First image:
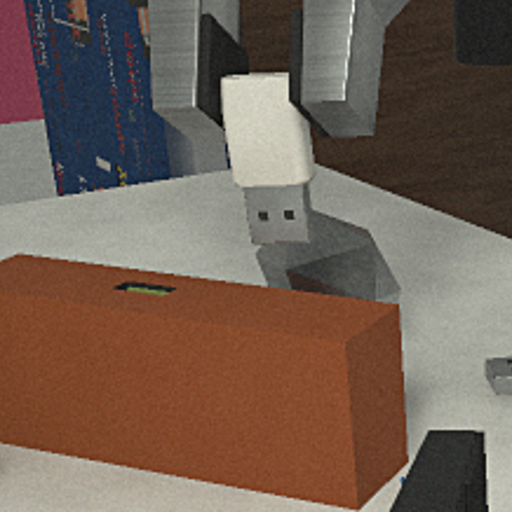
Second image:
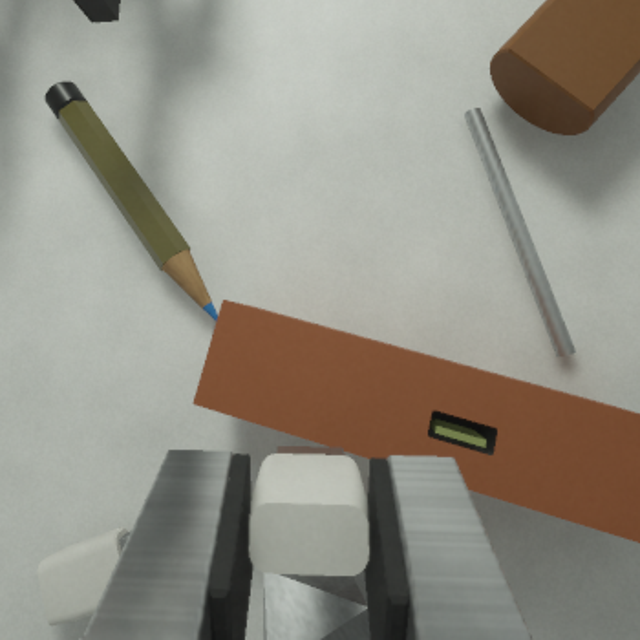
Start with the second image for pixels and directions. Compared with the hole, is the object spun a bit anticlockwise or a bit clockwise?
anticlockwise

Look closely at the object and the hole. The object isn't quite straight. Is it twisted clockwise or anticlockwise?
anticlockwise

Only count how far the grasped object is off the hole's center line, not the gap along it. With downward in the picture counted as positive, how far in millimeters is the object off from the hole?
+3.3 mm

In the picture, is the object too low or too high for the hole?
It's too low in the picture.

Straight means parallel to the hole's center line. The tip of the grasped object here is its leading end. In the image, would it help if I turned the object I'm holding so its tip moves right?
Yes

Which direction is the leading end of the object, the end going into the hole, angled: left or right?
left

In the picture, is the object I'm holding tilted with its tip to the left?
Yes

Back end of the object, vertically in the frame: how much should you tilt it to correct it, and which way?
3°, up

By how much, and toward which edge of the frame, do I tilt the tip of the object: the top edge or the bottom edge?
3° toward the bottom edge

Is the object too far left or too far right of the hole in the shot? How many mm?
Left, 28.8 mm
